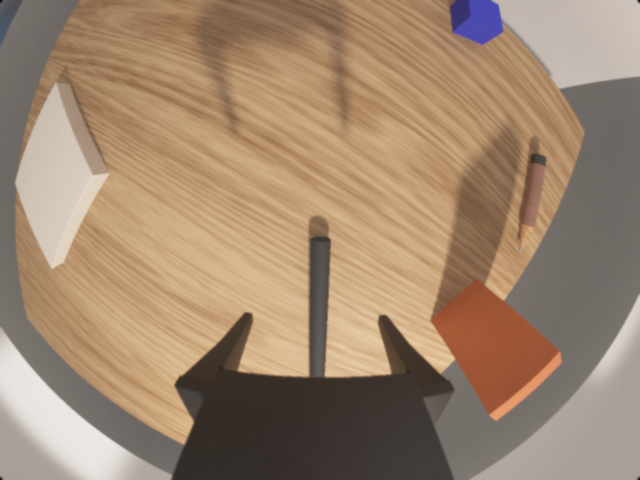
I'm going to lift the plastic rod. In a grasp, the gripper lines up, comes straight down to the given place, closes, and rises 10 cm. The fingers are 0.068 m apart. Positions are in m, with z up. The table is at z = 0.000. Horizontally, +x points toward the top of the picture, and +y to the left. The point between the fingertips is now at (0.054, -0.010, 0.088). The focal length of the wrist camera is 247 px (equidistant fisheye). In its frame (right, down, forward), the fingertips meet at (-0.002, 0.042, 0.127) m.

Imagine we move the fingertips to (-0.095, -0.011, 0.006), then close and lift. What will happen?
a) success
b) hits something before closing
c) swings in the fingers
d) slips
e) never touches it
a

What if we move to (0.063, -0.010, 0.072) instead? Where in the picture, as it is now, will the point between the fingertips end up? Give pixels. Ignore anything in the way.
(315, 292)

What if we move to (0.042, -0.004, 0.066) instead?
(307, 314)

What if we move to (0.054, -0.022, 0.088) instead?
(337, 319)

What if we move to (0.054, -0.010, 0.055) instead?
(316, 290)
